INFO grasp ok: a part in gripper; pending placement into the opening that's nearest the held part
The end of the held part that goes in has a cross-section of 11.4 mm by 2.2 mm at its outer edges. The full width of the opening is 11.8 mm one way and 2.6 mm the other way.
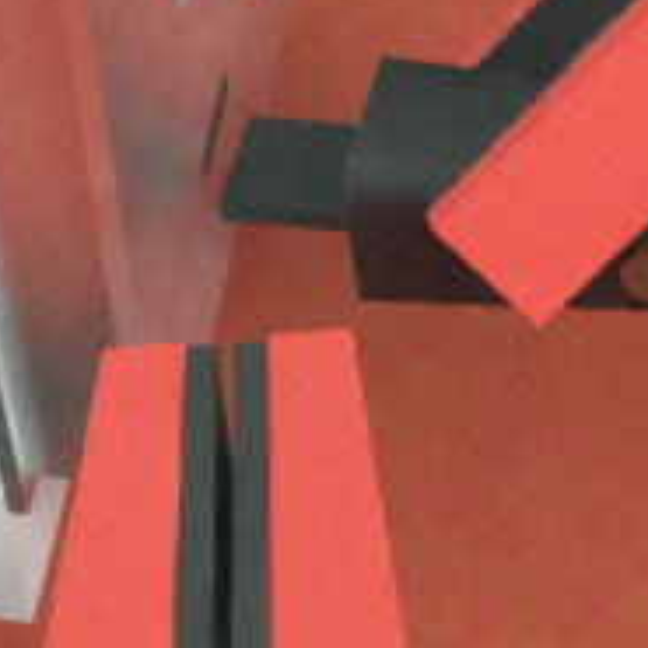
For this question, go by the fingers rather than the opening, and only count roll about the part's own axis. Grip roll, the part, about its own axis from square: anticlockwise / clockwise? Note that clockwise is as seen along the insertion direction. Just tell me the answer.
Anticlockwise

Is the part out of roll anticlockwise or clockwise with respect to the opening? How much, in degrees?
Clockwise, 1.6°

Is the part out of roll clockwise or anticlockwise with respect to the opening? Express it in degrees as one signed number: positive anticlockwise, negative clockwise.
-1.6

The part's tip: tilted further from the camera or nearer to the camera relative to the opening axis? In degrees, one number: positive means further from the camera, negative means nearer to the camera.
+7.2

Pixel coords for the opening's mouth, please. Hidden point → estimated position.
(214, 127)

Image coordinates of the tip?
(235, 167)

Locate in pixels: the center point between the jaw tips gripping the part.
(464, 221)

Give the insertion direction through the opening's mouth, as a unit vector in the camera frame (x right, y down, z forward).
[-0.98, -0.10, 0.15]

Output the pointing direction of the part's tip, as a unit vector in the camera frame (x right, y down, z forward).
[-0.96, -0.12, 0.27]

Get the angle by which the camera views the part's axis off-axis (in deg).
73.2°

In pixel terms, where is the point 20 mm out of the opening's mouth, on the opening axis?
(431, 144)

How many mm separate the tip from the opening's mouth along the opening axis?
2.5 mm

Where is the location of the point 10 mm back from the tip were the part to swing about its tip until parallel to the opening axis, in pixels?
(343, 176)
